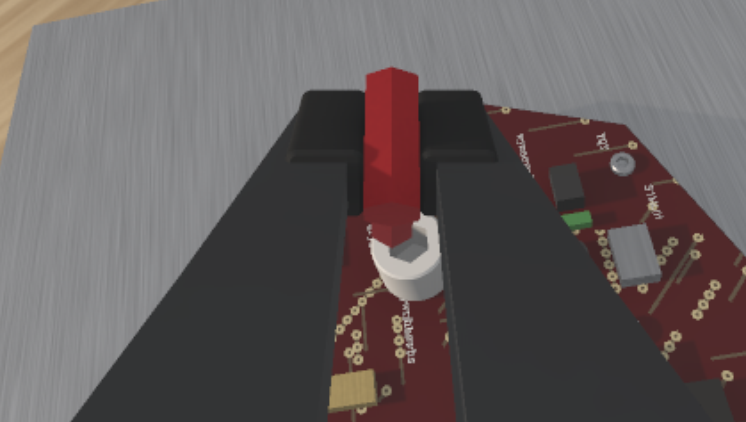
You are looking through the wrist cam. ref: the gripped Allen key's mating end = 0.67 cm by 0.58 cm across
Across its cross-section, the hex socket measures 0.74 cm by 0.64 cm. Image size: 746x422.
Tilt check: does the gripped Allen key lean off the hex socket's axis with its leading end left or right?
left
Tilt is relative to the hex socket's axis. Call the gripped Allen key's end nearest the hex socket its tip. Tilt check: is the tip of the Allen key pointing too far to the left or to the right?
left
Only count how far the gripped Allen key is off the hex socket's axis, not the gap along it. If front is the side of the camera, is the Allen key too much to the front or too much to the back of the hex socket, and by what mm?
Too much to the front, 4 mm.
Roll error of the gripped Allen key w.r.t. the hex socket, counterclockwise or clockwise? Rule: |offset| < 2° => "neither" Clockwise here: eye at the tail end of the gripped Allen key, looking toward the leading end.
clockwise
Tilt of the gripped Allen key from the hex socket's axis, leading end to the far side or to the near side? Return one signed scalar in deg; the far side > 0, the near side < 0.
8.9
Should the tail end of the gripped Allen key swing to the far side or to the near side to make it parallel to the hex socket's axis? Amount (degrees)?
8.9° to the far side
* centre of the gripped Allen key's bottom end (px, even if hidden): (391, 227)
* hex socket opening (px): (407, 242)
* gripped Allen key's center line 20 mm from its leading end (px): (391, 169)
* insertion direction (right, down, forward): [0.18, 0.61, 0.77]
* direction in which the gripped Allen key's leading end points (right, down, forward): [0.00, 0.54, 0.84]
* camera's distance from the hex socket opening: 14.2 cm
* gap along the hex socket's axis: 15 mm
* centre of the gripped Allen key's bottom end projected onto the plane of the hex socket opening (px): (408, 269)
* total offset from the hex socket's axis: 5 mm
